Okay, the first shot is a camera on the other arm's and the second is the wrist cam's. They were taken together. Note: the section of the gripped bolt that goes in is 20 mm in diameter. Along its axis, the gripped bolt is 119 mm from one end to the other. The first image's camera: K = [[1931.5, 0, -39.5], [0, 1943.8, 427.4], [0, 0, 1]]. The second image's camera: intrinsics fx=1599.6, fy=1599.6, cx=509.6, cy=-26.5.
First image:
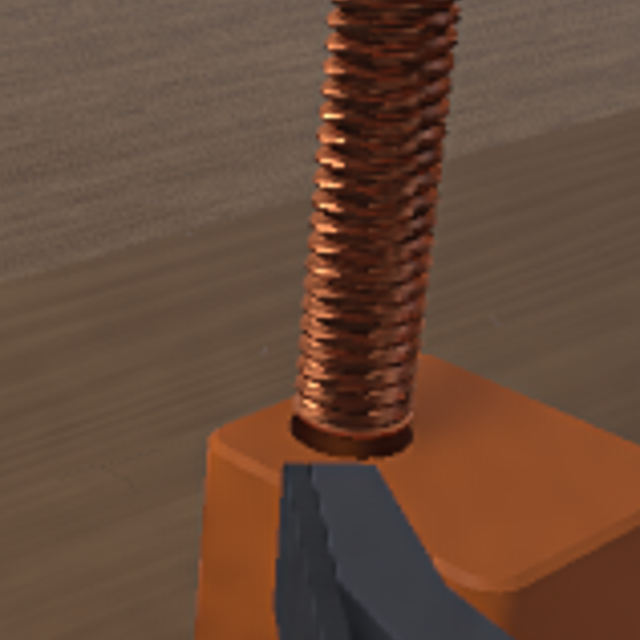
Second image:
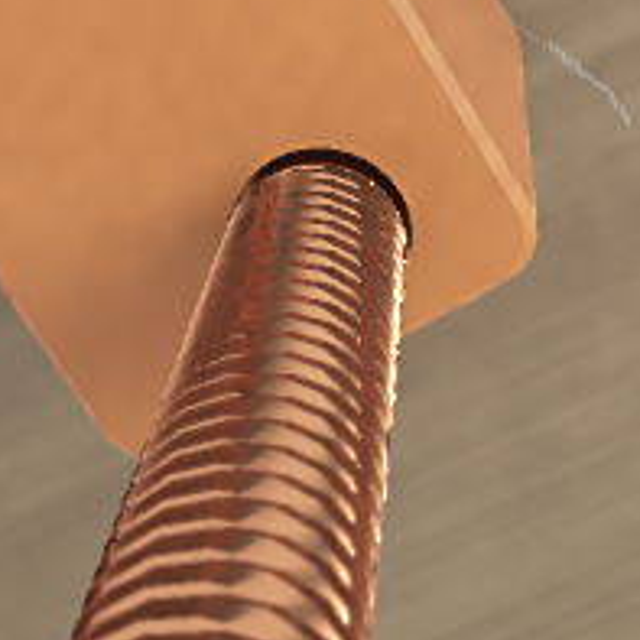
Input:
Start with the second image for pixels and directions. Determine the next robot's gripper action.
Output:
It's lined up and straight, so guide it straight in.
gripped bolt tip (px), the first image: (352, 413)
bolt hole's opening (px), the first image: (350, 430)
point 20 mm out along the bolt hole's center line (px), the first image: (363, 319)
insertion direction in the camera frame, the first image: [0.00, 0.88, 0.47]
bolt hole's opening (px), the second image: (320, 235)
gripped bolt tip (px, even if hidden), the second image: (318, 245)
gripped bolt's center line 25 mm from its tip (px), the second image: (293, 350)
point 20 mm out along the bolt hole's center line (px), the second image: (300, 313)
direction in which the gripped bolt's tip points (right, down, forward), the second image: [-0.02, -0.23, 0.97]
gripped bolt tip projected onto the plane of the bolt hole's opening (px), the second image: (321, 234)
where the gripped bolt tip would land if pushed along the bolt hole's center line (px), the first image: (350, 430)
